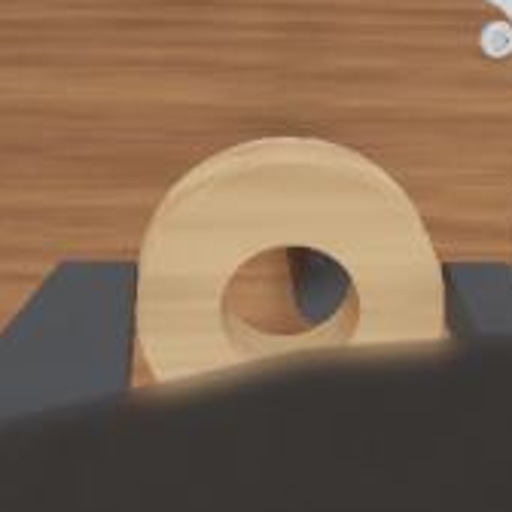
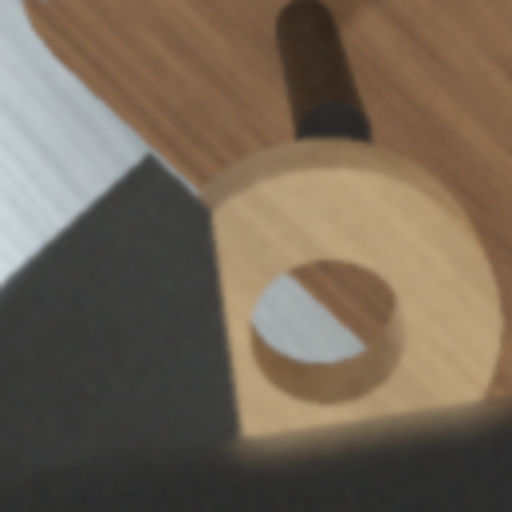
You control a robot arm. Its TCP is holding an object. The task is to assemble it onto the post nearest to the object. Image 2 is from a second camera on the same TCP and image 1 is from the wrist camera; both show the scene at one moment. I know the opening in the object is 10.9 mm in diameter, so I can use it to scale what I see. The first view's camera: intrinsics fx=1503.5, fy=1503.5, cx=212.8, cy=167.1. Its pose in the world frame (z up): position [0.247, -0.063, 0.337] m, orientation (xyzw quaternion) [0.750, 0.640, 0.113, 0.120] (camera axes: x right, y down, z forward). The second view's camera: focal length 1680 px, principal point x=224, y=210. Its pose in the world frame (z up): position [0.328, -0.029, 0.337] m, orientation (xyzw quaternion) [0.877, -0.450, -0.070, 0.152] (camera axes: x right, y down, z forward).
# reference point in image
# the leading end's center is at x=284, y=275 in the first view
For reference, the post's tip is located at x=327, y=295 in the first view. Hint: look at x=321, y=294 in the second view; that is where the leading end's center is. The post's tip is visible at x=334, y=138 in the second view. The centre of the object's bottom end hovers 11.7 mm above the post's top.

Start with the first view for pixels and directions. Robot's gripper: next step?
Shift the object 3.3 mm to the right and 7.8 mm further from the camera. Then push it straight on.

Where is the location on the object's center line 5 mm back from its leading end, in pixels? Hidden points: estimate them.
x=288, y=299

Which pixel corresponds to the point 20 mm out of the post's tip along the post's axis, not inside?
x=349, y=399

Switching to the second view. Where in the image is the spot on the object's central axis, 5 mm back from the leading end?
x=326, y=321

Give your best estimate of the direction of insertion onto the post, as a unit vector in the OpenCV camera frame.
[-0.01, -0.33, 0.94]

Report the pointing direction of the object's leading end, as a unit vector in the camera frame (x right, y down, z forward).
[-0.01, -0.33, 0.94]

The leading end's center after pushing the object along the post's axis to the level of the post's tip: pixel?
x=311, y=239

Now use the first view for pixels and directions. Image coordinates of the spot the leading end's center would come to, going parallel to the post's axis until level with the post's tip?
x=276, y=223

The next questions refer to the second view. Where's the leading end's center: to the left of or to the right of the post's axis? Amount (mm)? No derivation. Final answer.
left, 3.4 mm

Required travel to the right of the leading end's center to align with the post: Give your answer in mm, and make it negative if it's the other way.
+3.4
